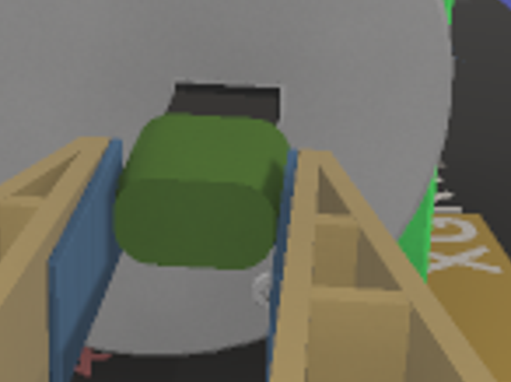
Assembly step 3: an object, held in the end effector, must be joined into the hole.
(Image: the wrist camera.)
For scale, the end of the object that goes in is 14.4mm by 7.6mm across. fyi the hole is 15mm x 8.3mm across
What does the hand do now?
It's lined up and straight, so push it straight in.

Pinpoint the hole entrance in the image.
(227, 112)

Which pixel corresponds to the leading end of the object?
(225, 119)

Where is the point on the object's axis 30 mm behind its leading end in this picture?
(201, 201)

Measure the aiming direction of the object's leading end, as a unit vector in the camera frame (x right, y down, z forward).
[0.04, -0.35, 0.94]

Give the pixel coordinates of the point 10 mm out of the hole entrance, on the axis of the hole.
(220, 135)

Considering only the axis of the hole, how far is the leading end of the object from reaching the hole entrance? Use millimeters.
3 mm
